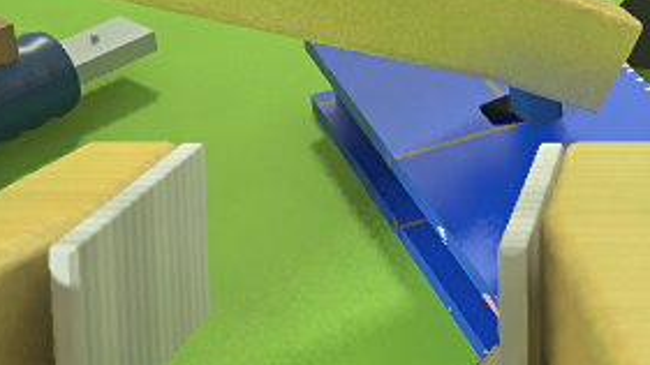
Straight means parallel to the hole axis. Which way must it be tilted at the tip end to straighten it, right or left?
left
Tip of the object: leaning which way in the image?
Right
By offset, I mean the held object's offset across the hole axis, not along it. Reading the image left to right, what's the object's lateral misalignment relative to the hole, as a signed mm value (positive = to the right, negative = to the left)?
+5 mm
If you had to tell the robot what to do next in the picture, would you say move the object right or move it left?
I'd say move it left.
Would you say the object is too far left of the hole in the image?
No
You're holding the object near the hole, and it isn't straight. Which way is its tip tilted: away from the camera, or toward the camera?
away
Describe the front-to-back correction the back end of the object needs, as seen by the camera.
Leaning away from the camera
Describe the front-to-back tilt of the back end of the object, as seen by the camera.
Leaning toward the camera
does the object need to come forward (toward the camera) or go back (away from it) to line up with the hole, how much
back, 2 mm
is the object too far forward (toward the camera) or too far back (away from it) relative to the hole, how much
too far forward, 2 mm
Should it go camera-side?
No.
